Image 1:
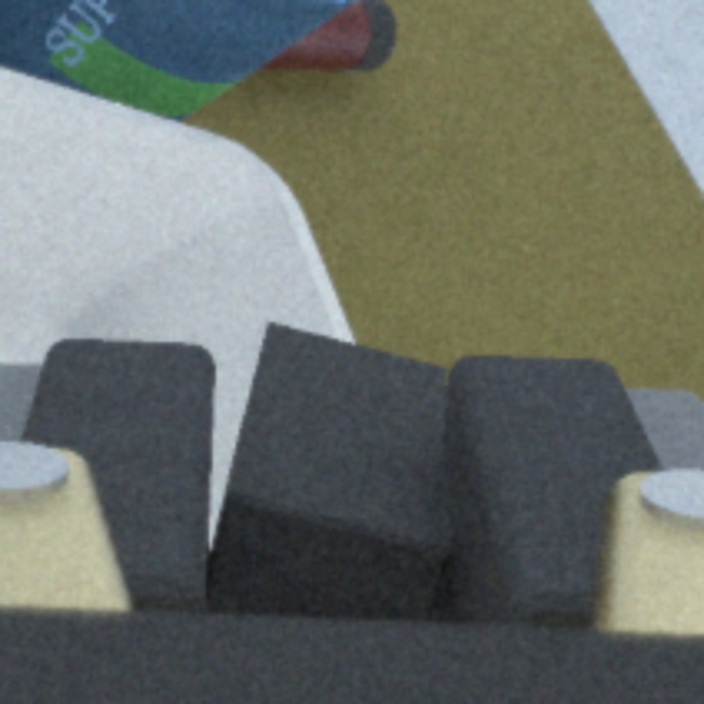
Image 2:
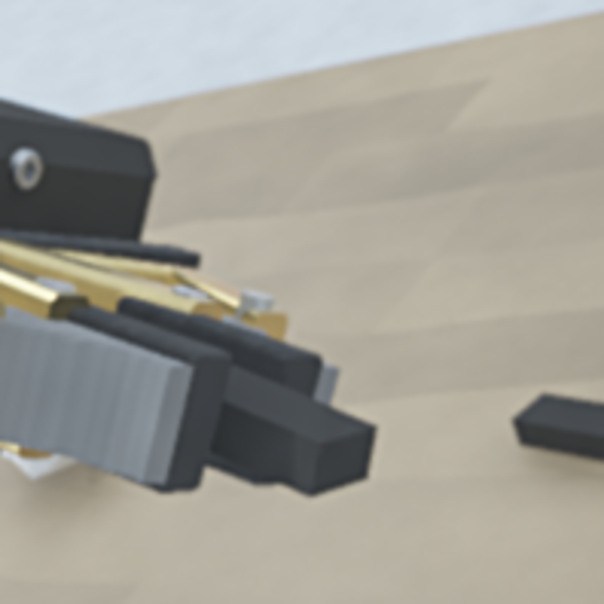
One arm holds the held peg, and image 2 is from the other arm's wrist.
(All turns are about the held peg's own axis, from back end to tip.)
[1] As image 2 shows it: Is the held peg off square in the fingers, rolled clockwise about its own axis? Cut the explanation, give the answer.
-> no

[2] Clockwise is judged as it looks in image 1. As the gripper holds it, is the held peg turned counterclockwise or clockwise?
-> clockwise

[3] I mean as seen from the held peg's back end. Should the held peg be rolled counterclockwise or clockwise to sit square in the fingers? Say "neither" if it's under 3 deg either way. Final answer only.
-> counterclockwise
